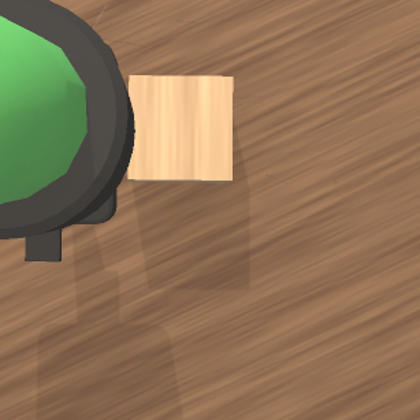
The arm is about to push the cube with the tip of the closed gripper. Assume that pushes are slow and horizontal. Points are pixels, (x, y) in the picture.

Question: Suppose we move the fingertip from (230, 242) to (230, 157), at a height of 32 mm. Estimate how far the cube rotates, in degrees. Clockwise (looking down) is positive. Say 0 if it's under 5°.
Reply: -22
